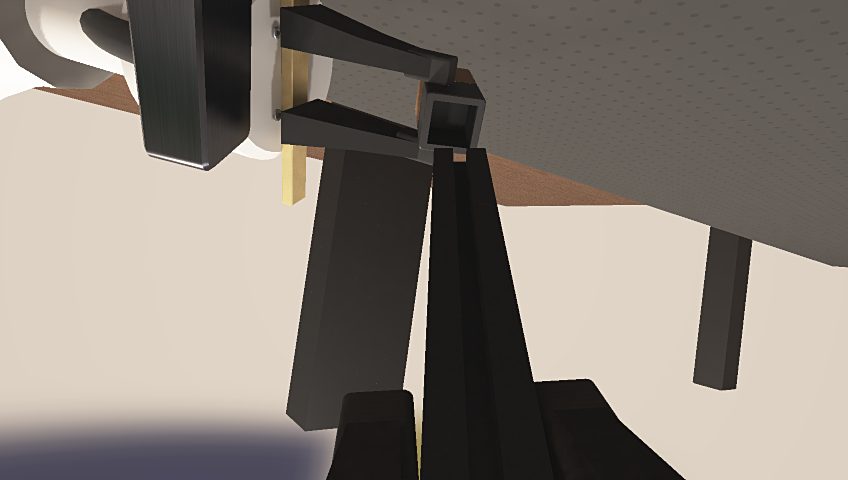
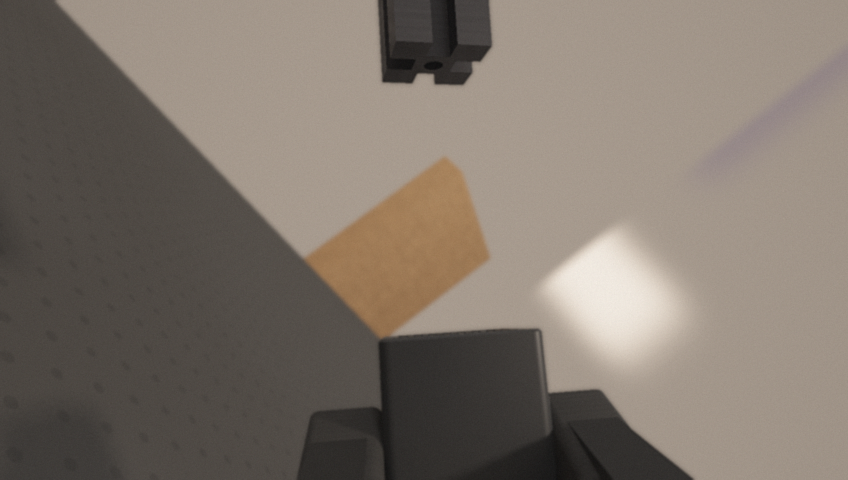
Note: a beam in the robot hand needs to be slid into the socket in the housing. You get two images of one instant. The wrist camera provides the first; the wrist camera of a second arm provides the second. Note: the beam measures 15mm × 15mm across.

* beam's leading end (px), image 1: (458, 171)
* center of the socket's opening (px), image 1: (452, 125)
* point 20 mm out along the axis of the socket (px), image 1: (457, 144)
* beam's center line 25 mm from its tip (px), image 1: (461, 210)
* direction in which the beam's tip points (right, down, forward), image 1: [0.03, -0.52, 0.85]
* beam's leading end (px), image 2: (433, 65)
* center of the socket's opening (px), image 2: (452, 332)
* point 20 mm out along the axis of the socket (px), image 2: (442, 206)
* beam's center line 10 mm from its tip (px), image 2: (429, 7)
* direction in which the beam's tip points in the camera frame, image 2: [0.06, 0.99, -0.09]
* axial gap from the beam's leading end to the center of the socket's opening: 43.2 mm
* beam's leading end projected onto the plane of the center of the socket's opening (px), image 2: (453, 332)
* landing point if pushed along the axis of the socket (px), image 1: (446, 124)
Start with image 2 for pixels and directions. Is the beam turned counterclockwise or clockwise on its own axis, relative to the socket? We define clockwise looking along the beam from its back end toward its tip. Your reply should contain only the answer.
counterclockwise
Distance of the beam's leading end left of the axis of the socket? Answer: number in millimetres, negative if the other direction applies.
-0.2
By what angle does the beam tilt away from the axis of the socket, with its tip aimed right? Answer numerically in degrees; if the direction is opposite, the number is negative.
-1
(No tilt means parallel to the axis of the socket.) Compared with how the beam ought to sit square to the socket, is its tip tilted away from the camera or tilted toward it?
Away from the camera
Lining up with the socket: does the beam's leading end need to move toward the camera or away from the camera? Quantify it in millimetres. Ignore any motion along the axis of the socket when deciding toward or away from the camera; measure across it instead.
away, 2.1 mm
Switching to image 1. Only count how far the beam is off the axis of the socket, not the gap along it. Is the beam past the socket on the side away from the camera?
No
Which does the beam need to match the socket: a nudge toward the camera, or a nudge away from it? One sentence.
It needs a nudge away from the camera.
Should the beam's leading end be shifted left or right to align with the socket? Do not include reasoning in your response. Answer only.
right
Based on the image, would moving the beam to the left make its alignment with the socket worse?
Yes
